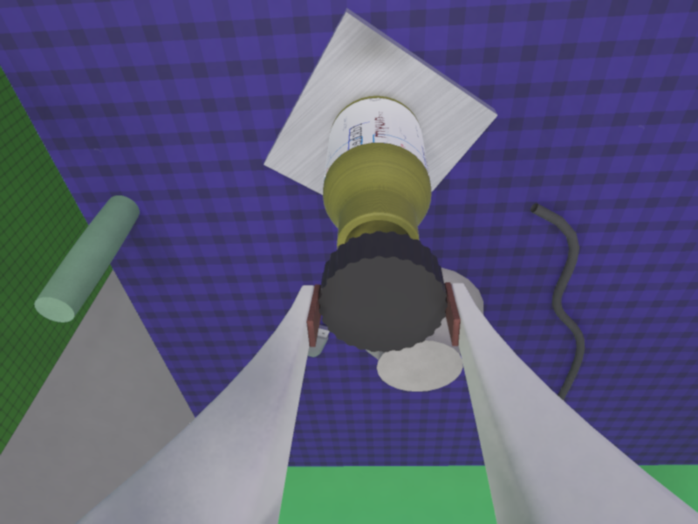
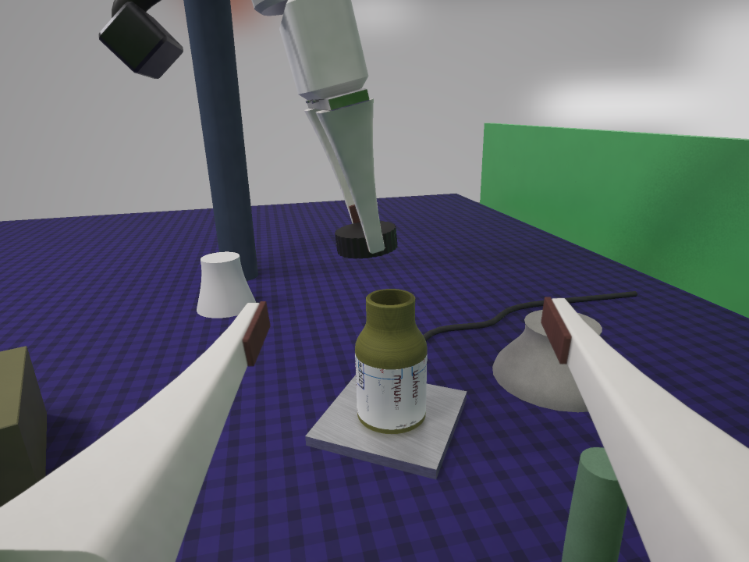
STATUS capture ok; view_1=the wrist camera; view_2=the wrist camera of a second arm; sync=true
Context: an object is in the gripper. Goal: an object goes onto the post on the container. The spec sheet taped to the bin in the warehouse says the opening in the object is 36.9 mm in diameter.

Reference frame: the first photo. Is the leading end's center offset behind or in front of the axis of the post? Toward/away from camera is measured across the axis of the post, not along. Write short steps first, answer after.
The first photo: leading end at (382, 281), post at (378, 247)
The second photo: leading end at (367, 248), post at (390, 297)
Let g be the gap along the axis, d the offset away from the first photo's camera, and s the offset to the right in the first photo
s ≈ 1.1 mm
In the first photo it looks 11.6 mm out along the axis: 0.64 g + 0.77 d = 11.6
In the second photo it looks 32.9 mm out along the axis: 0.93 g + 0.09 d + 0.36 s = 32.9
Solving: g = 36.4 mm, d = -15.2 mm
Answer: in front
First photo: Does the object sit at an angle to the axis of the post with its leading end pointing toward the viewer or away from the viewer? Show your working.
Leading end at (382, 281)
10 mm back along its center line: (382, 300)
If it were straight, that would be at (382, 302)
The difference has a component of 1.9 px toward the viewer
At about 2.13 px/mm, that's 1.9 / 2.13 = 0.9 mm
Its back end leans asin(0.9 / 10) = 5° that way, so its leading end points away from the viewer
Answer: away
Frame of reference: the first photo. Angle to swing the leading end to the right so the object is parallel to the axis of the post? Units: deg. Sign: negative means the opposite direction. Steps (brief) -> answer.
Leading end at (382, 281)
10 mm back along its center line: (382, 300)
If it were straight, that would be at (382, 302)
The difference has a component of 0.2 px to the left
At about 3.09 px/mm, that's 0.2 / 3.09 = 0.1 mm
Its back end leans asin(0.1 / 10) = 1° that way, so its leading end points to the right
Answer: -1
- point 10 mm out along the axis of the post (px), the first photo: (378, 263)
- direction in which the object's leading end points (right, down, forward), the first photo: [0.03, -0.60, 0.80]
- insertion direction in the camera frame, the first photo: [0.02, -0.67, 0.74]
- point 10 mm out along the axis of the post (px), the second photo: (390, 283)
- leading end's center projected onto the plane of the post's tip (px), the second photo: (368, 298)
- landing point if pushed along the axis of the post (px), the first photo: (379, 217)
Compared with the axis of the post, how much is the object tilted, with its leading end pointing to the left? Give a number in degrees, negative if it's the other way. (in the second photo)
-5
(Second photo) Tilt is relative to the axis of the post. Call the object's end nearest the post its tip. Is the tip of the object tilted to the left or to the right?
The tip is tilted to the right.
